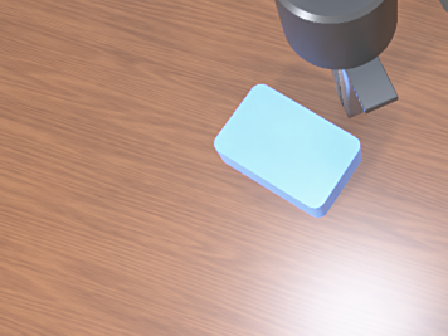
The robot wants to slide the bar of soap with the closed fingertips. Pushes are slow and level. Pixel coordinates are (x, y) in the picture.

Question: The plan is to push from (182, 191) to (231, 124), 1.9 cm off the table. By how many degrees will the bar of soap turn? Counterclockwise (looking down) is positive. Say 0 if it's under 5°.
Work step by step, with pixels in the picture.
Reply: In the picture, it goes mostly up.
The center of mass is at (289, 150).
The push's line passes left of the center of mass.
Pushing up, left of the center of mass, turns it clockwise.
Answer: -22
